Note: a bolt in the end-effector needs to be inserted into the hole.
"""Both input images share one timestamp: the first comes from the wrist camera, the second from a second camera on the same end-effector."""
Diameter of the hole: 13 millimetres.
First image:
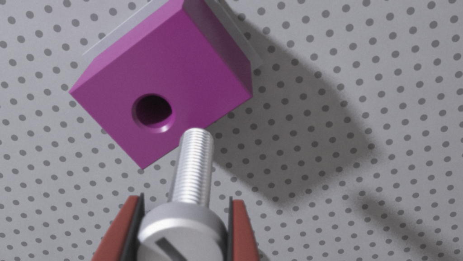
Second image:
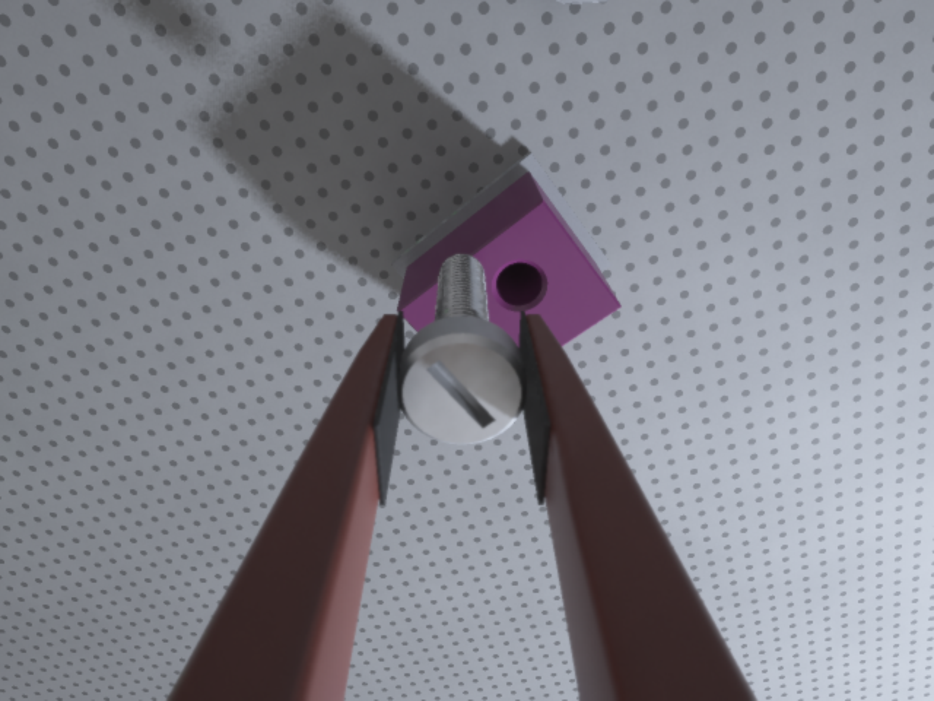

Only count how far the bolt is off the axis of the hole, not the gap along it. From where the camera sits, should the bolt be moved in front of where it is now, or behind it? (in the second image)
behind
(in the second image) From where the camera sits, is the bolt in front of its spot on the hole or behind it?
in front
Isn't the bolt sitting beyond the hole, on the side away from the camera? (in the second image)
No
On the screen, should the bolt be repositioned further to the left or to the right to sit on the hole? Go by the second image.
It should be repositioned further to the right.
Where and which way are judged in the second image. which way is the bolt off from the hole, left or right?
left
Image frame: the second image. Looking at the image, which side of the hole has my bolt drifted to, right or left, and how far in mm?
Left, 15 mm
